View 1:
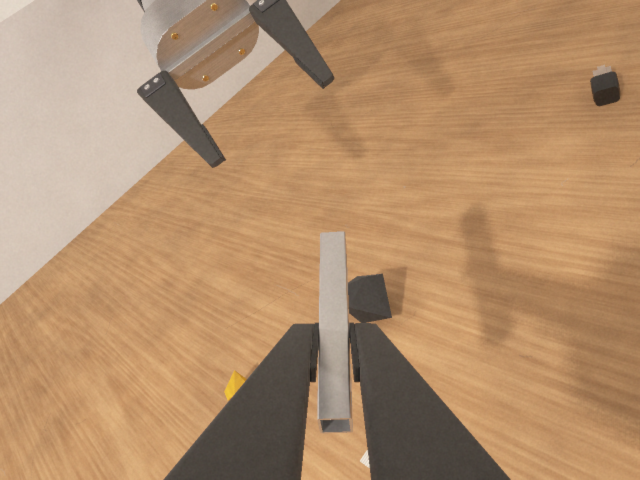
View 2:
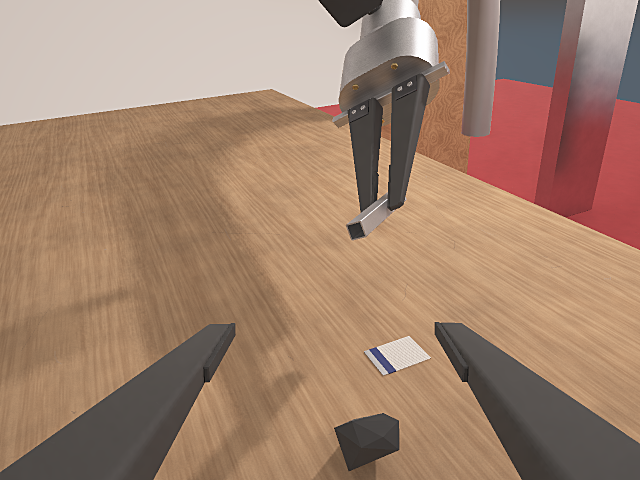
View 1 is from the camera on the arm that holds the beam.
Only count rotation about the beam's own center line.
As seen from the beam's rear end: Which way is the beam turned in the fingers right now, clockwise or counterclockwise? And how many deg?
Counterclockwise, 4°
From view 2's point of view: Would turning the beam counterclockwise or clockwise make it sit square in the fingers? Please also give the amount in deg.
Counterclockwise, 4°
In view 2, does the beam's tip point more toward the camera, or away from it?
Toward
